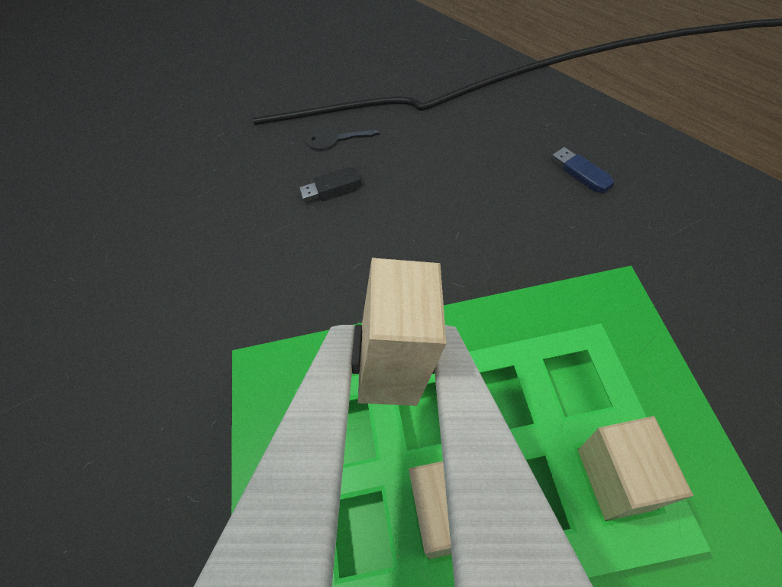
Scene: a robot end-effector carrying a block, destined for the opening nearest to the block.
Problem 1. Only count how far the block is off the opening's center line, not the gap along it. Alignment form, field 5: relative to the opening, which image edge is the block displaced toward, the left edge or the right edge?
Left edge

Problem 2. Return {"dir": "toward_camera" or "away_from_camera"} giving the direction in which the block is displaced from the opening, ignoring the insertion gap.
{"dir": "away_from_camera"}

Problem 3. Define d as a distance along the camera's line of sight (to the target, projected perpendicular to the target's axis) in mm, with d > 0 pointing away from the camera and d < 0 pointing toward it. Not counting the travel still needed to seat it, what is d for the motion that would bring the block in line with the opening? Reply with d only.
-3.5

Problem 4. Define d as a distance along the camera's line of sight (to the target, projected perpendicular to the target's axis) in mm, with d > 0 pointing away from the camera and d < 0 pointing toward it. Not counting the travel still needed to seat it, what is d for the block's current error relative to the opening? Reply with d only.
3.5

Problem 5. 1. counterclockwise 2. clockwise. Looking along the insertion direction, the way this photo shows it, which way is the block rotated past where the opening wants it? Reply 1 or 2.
2

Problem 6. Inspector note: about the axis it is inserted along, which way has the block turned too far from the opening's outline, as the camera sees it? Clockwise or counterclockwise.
clockwise

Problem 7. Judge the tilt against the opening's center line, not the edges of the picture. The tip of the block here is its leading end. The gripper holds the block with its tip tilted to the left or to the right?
The tip is tilted to the left.
